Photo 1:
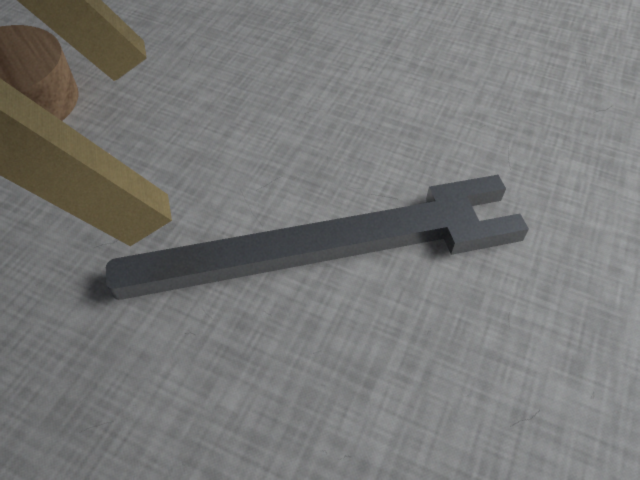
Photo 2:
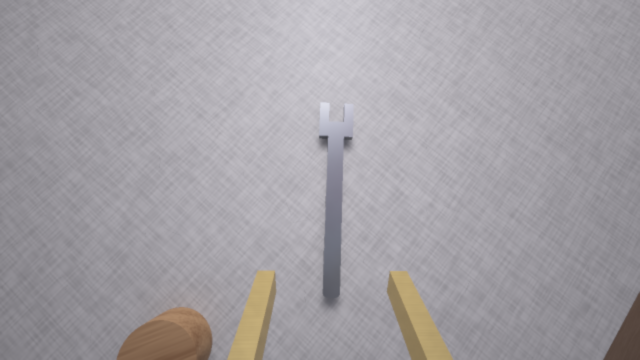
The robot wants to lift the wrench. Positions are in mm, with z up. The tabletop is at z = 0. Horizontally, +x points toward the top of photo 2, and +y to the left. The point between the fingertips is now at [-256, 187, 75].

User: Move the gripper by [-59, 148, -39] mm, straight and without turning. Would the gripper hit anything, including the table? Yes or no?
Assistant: No

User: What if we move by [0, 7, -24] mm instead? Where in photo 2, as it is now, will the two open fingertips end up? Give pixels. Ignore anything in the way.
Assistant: [271, 271] and [366, 271]

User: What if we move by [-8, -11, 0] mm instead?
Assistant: [295, 295] and [408, 295]
